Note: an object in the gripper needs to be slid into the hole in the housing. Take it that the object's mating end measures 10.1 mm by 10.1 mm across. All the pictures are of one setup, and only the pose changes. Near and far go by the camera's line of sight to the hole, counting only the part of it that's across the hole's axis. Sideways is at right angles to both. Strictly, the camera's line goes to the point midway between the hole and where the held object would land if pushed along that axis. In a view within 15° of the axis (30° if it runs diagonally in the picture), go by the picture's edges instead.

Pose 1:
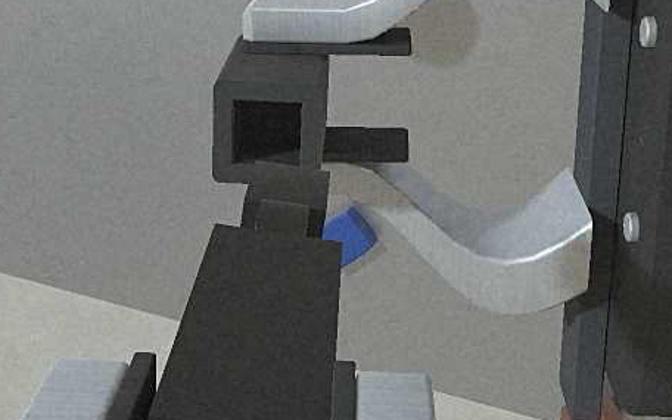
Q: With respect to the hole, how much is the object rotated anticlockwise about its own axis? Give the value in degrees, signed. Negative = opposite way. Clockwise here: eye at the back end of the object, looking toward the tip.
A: -6
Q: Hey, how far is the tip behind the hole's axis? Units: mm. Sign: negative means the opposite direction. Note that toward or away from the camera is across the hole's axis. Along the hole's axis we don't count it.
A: -1.8
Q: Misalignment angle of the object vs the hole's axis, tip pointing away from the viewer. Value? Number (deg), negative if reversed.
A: 0
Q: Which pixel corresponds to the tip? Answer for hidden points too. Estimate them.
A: [288, 198]
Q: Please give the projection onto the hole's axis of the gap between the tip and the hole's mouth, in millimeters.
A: 27.7 mm

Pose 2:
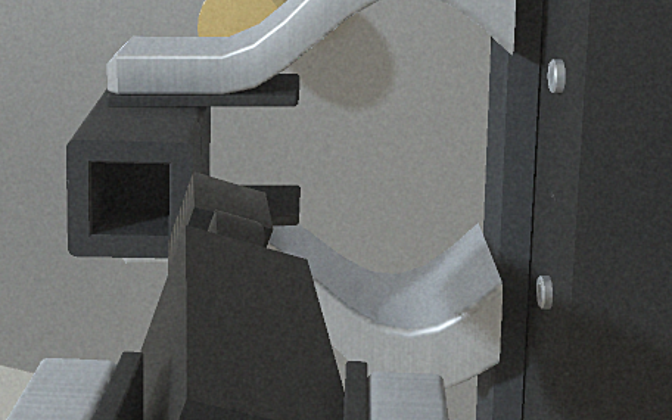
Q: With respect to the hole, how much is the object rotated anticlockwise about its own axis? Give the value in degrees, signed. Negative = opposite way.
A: -18
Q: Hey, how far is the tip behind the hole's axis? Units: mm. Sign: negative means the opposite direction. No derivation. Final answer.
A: -4.6
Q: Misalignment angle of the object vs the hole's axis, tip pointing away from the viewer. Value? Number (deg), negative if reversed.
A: +2
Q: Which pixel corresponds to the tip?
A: [217, 214]
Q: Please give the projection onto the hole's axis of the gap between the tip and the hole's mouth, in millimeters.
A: 7.6 mm

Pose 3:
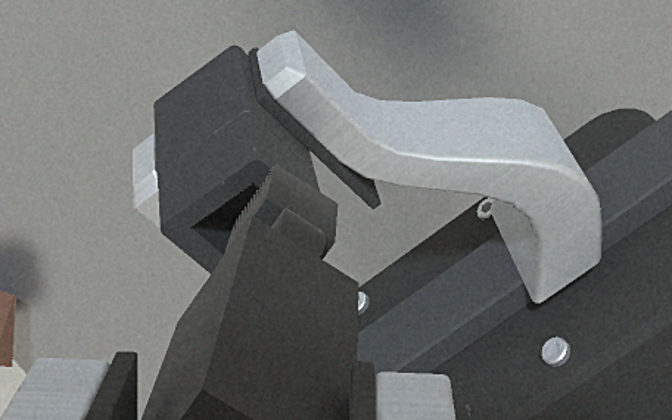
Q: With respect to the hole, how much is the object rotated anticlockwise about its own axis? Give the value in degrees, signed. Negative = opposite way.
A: +19
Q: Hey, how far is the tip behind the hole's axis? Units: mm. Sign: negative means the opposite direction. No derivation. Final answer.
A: -3.7
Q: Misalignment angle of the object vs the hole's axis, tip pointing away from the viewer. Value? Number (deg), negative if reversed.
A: +19
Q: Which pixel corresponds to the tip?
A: [286, 211]
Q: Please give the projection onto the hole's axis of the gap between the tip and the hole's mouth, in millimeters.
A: 2.4 mm

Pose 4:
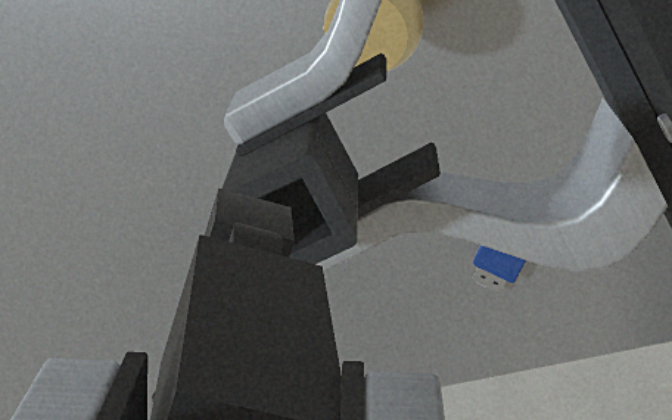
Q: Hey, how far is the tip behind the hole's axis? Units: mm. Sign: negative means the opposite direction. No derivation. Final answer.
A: -7.7
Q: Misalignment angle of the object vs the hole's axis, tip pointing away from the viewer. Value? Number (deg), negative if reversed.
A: +5
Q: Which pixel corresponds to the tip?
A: [244, 230]
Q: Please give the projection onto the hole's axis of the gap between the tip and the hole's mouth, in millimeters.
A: 25.1 mm

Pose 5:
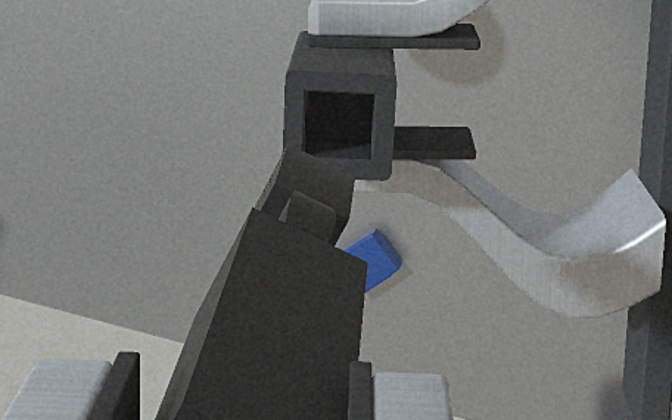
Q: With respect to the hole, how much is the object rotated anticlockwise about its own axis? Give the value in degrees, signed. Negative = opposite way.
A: -24
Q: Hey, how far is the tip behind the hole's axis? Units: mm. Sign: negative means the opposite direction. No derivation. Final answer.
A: +2.0
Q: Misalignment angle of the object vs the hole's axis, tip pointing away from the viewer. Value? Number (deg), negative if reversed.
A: -4
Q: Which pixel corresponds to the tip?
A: [305, 189]
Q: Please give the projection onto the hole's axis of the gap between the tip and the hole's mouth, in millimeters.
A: 24.5 mm

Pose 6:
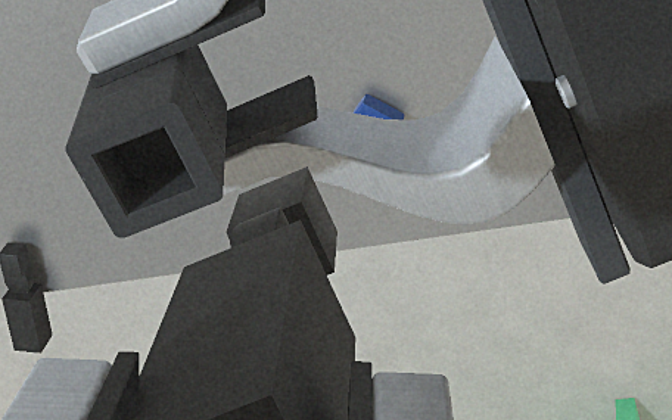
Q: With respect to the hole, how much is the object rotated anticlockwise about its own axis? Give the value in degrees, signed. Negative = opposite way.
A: +2
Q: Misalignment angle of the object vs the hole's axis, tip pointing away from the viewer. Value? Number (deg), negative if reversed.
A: +9
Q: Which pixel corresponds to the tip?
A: [288, 211]
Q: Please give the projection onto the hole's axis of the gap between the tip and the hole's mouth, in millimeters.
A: 13.0 mm

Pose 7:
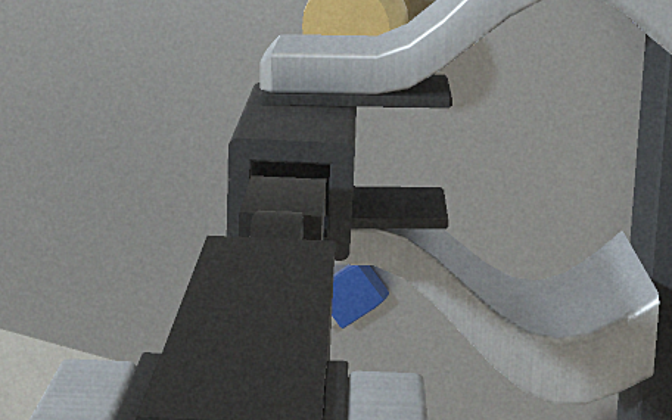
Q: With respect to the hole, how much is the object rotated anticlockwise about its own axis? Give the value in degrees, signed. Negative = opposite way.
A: 0
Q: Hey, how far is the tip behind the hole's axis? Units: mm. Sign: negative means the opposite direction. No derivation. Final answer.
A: 0.0
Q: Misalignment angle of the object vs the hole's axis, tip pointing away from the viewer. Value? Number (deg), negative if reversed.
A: 0
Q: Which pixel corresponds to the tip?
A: [287, 211]
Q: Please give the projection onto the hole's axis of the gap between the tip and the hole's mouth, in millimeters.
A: 4.2 mm

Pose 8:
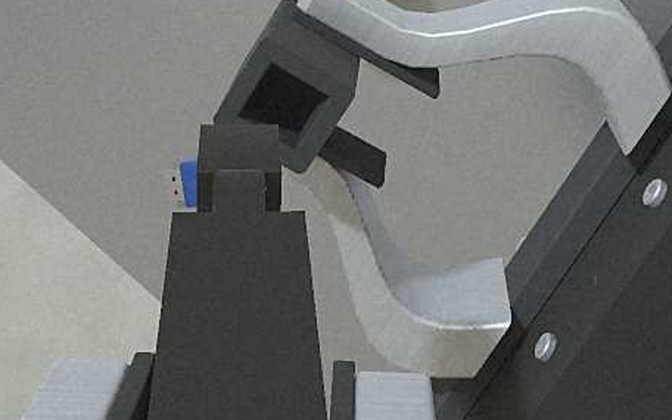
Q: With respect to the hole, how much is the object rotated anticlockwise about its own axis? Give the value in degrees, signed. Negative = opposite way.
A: +29
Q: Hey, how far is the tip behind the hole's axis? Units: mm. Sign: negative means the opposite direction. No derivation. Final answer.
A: -2.1
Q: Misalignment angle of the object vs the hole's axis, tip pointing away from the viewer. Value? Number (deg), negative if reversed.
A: -2
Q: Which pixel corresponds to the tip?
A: [239, 157]
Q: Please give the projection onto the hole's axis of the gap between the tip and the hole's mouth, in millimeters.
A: 29.7 mm
